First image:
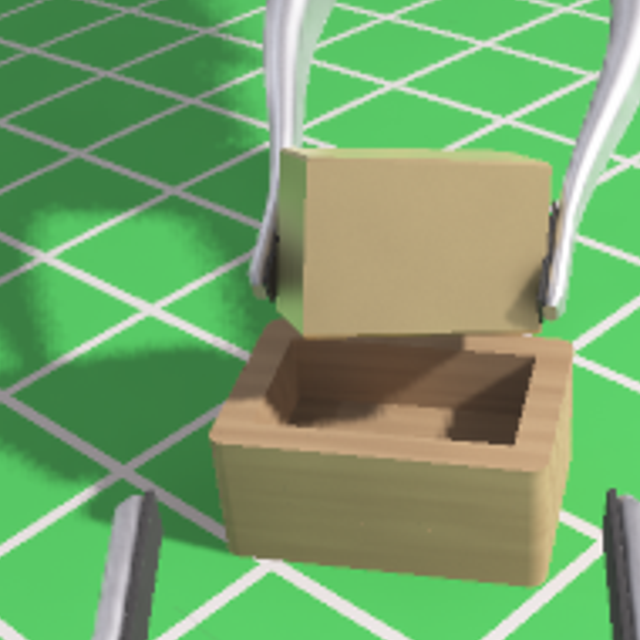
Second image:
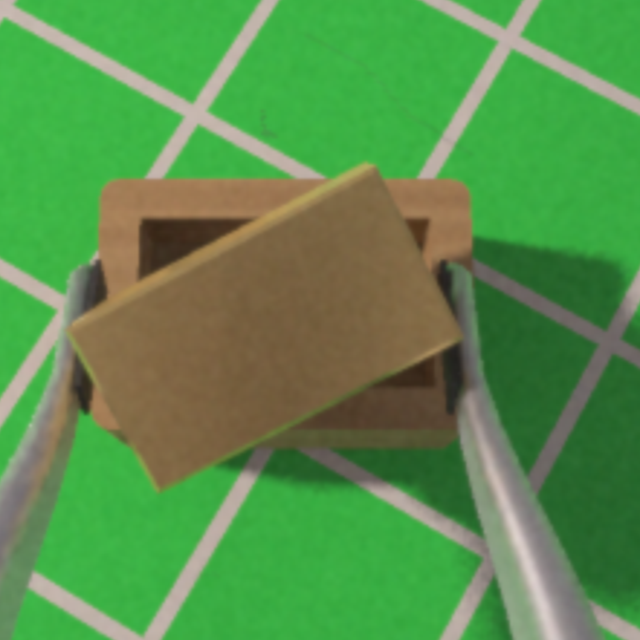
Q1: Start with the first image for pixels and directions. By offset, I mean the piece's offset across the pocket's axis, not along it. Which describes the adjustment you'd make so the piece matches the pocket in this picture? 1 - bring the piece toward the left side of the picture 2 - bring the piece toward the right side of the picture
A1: 1

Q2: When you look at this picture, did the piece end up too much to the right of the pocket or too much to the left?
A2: right

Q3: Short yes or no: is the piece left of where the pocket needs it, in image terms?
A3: No

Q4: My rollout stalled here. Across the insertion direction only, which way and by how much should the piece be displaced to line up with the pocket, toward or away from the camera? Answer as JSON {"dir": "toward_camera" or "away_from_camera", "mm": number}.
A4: {"dir": "toward_camera", "mm": 2}

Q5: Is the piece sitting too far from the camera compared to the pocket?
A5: Yes

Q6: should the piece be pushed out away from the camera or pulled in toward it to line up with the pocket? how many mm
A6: pulled in toward the camera, 2 mm

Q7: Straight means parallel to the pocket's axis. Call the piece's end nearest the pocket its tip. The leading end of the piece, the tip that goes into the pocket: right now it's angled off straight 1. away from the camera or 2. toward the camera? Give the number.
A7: 2

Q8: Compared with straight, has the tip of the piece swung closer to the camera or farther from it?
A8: closer

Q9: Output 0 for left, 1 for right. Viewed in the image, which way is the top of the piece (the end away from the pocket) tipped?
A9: 1
